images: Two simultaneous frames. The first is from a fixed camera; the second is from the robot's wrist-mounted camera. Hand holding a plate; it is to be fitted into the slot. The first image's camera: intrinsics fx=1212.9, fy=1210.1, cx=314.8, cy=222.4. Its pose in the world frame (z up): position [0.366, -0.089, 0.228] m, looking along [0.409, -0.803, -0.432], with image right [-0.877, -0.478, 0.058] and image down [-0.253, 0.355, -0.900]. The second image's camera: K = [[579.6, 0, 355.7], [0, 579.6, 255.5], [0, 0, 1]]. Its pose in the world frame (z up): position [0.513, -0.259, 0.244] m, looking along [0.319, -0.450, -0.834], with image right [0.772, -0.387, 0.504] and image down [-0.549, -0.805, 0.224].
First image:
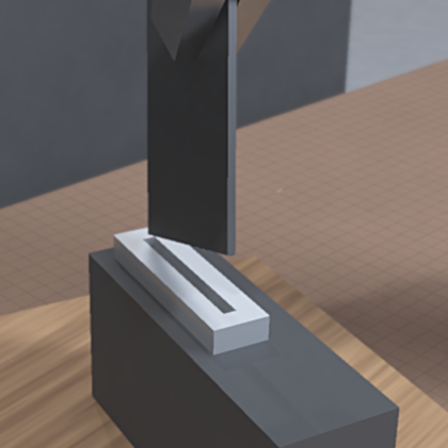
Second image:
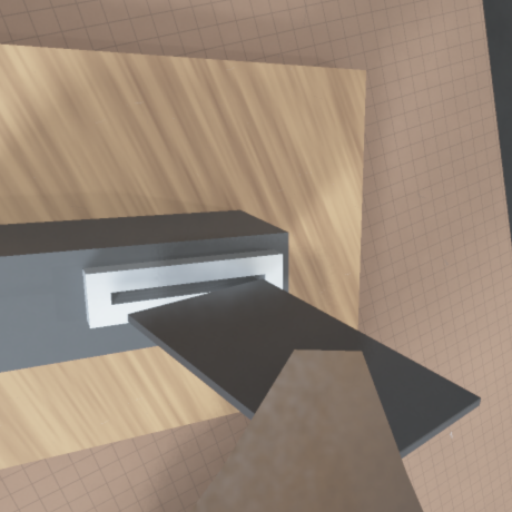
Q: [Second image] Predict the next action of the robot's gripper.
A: Swing the plate's tail end 17° to the left and 9° toward the top of the picture, pivoting on its leading end. Then slide it straight in.
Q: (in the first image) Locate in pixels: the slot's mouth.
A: [187, 273]
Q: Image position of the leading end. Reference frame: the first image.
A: [189, 244]
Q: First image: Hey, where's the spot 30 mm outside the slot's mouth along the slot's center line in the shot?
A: [188, 170]
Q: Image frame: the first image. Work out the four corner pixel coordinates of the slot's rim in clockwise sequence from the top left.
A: [142, 239], [154, 236], [236, 310], [223, 314]
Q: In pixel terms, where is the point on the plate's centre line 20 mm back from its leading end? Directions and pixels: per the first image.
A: [189, 169]
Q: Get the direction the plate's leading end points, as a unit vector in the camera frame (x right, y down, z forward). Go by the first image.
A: [-0.01, 0.99, 0.12]
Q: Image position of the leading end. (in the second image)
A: [201, 297]
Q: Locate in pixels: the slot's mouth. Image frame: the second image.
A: [193, 288]
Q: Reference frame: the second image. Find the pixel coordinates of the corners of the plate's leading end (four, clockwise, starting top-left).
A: [126, 313], [262, 278], [262, 284], [127, 321]
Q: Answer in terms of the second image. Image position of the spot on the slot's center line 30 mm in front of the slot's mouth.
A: [223, 319]
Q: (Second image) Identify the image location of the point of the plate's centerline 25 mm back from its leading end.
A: [253, 331]
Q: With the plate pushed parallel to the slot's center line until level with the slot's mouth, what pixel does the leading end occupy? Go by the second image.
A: [193, 289]
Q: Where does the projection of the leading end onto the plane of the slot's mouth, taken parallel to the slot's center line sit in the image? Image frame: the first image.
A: [188, 272]
